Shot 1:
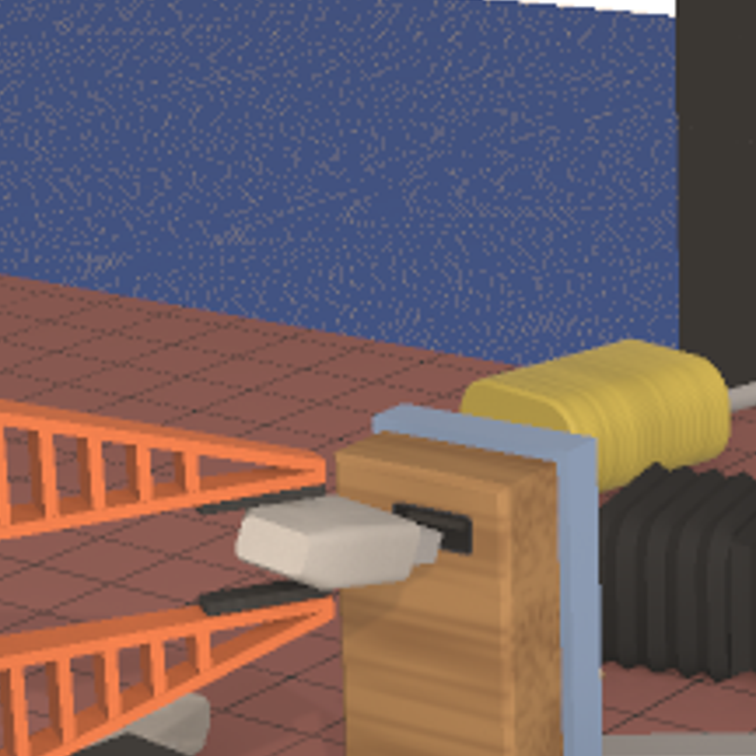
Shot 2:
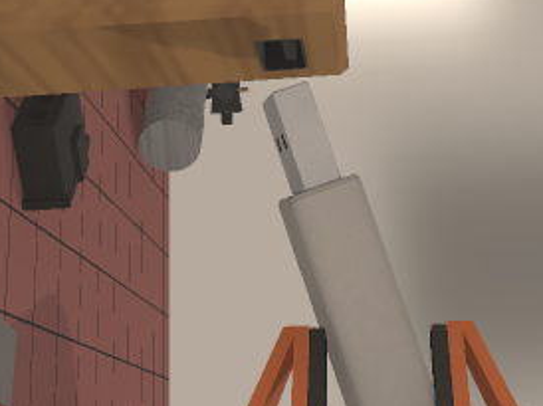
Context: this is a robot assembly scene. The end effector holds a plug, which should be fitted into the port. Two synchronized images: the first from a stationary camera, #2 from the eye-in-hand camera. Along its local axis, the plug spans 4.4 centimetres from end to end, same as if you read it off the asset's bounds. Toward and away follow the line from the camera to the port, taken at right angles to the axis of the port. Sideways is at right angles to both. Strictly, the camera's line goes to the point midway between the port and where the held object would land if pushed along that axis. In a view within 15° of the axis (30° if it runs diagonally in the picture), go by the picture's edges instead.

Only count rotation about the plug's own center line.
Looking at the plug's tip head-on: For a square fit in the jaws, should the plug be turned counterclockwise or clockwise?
Clockwise
